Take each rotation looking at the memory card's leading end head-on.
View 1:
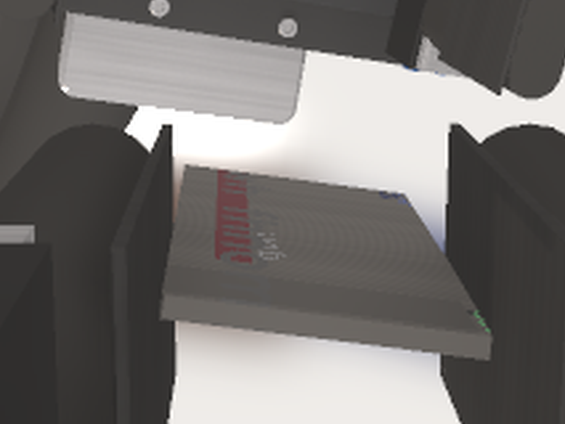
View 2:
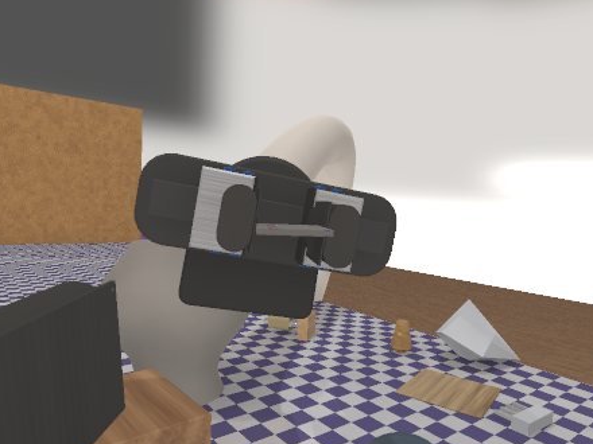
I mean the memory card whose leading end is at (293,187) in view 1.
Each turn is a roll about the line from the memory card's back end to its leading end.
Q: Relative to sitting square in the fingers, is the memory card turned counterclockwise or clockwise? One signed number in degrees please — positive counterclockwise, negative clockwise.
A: 8.3
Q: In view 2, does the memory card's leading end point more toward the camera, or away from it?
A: Toward
